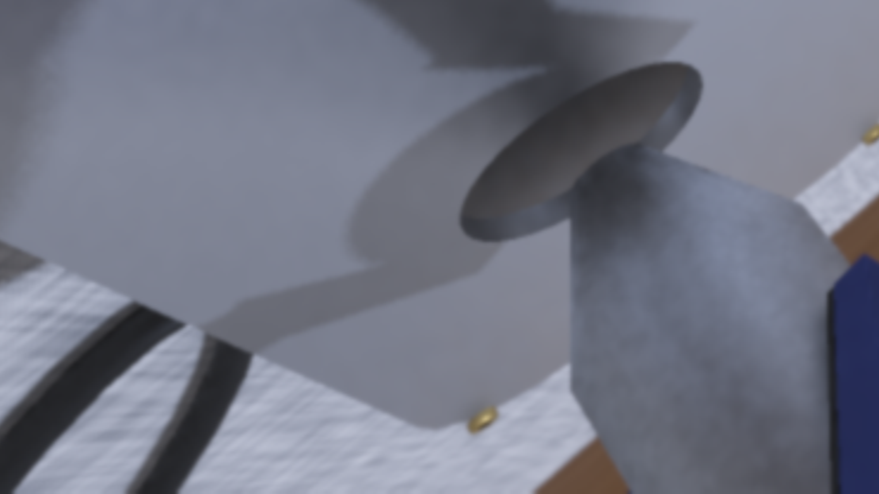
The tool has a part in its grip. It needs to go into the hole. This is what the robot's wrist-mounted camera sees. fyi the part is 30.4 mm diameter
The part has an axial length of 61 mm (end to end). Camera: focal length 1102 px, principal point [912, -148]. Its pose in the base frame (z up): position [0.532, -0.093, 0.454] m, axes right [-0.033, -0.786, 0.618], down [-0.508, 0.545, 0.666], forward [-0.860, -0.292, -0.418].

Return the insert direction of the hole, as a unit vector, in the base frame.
[0.00, 0.00, -1.00]
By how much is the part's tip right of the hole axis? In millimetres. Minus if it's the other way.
0.5
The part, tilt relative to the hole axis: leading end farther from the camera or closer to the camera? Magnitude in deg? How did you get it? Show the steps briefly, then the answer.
If it were straight, the part would be seen about 68° from end-on
It's seen about 68° from end-on
Its rear end leans 68 - 68 = 0°
Final answer: 0°
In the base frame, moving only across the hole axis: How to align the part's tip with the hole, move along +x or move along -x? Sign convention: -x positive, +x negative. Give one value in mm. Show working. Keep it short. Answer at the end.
Move right ≈ -0.5 mm, along [-0.09, -1.00, 0.00]
Move farther from the camera ≈ 1.0 mm, along [-1.00, 0.09, 0.00]
x: -0.5 × -0.09 + 1.0 × -1.0 = -1.0 mm
Final answer: 1.0
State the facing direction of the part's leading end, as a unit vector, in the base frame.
[0.00, 0.04, -1.00]
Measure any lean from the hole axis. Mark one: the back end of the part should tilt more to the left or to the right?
left
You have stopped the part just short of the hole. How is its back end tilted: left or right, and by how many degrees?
Right, 2°
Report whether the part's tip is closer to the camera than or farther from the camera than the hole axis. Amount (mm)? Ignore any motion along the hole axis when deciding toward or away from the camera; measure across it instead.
1.0 mm closer
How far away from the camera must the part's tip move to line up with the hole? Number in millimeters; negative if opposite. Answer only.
1.0
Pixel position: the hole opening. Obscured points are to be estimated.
[589, 152]
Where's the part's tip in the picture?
[607, 172]
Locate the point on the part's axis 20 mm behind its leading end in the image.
[704, 311]
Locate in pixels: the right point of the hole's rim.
[701, 77]
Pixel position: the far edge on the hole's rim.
[614, 191]
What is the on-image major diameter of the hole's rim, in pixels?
284
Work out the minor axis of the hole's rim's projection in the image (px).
103
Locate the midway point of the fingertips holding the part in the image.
[799, 424]
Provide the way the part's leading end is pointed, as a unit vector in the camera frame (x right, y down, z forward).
[-0.65, -0.65, 0.41]
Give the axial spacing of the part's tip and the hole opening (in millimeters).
3.7
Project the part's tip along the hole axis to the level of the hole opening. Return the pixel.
[591, 147]
